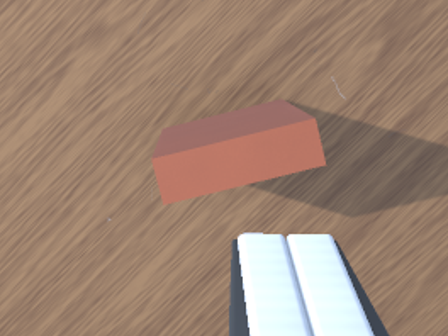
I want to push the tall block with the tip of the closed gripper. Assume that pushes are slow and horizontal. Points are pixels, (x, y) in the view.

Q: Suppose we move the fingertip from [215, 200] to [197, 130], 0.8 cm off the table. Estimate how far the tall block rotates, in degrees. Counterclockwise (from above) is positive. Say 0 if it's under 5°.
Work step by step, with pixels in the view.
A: In the view, it goes mostly up.
The center of mass is at [231, 143]. Projected to the push's height, it's at [227, 133].
The push's line passes left of the center of mass.
Pushing up, left of the center of mass, turns it clockwise.
Answer: -38
